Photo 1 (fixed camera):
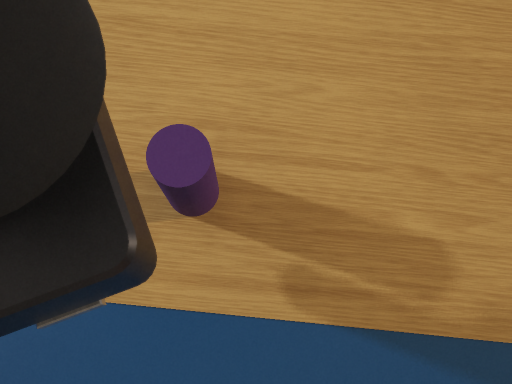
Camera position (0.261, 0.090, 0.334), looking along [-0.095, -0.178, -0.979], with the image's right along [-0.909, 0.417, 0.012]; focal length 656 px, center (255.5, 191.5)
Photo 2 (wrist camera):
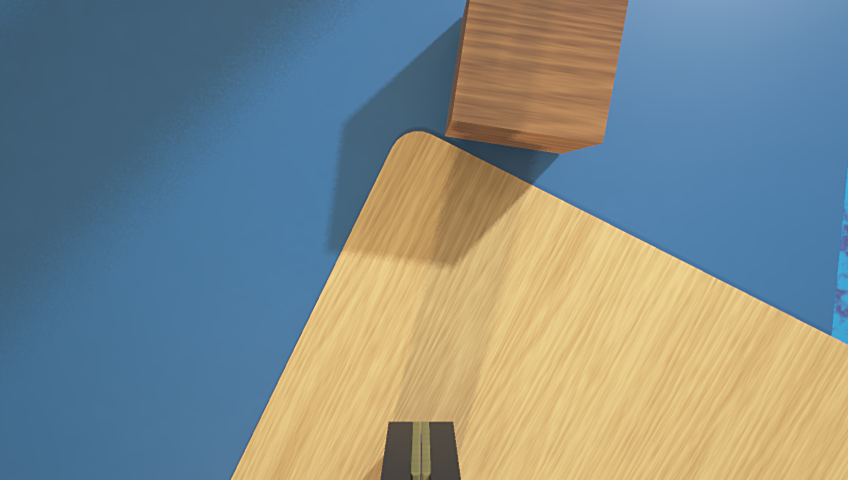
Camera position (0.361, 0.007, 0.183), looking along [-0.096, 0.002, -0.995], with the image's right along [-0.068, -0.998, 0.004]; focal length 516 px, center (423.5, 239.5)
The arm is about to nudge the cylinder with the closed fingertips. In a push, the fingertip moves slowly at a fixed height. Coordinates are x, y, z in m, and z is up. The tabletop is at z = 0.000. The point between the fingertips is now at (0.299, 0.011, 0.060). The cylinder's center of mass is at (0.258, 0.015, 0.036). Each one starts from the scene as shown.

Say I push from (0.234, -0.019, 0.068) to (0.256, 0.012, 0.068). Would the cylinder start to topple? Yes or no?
Yes

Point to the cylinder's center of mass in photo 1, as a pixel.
(186, 175)

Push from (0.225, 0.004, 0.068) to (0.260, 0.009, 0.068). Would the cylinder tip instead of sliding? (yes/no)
yes
